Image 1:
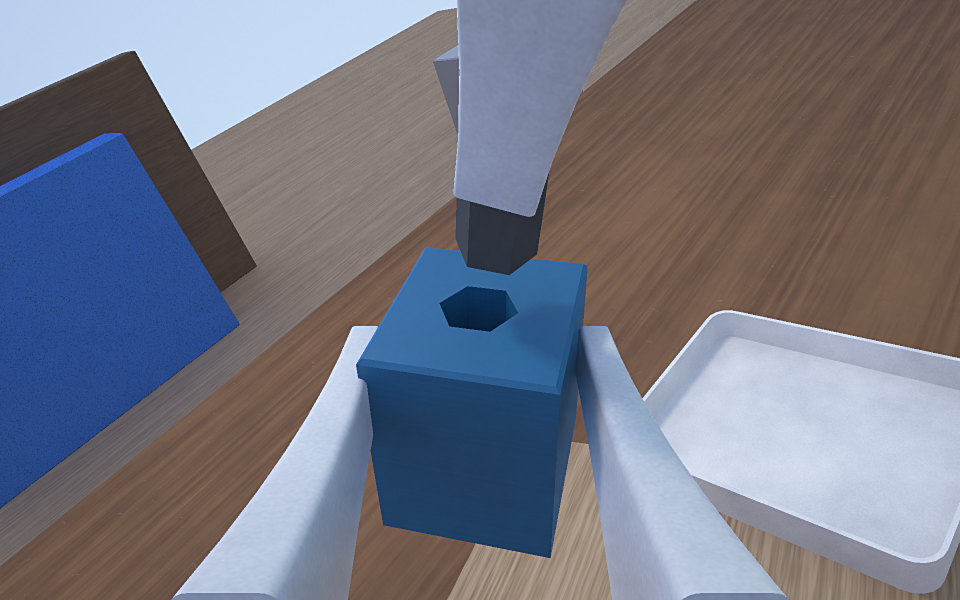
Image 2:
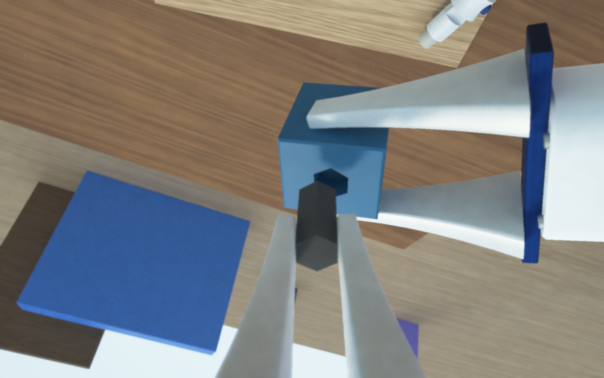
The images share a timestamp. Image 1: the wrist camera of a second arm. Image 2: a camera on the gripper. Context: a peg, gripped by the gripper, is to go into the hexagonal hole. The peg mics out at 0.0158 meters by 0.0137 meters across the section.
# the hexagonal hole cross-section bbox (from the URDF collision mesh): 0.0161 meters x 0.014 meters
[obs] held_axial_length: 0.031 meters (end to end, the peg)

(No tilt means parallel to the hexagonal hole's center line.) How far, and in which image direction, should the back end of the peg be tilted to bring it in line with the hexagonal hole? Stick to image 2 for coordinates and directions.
9° to the left
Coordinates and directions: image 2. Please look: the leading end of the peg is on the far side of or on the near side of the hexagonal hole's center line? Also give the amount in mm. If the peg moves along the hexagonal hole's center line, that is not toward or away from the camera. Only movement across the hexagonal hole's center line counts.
2.4 mm to the near side
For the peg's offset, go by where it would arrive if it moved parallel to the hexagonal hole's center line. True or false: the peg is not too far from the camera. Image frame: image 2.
True
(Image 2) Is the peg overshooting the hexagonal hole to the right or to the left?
left
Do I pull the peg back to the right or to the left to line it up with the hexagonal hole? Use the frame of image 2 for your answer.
right
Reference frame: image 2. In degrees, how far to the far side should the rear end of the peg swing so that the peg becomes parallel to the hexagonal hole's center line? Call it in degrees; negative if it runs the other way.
+9
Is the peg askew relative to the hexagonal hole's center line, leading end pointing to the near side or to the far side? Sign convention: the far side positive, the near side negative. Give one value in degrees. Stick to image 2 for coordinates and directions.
+9
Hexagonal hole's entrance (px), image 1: x=478, y=307
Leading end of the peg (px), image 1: x=496, y=246
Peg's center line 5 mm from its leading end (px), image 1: x=497, y=226
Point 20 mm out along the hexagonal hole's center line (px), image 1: x=475, y=218
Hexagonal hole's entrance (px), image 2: x=330, y=183
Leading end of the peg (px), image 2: x=317, y=198
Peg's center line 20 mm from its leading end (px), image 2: x=316, y=232
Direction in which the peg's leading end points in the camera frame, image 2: [0.04, -0.56, 0.82]
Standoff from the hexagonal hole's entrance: 12.7 mm
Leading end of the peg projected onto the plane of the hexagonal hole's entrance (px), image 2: x=323, y=177
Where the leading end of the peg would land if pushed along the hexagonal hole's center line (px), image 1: x=496, y=301
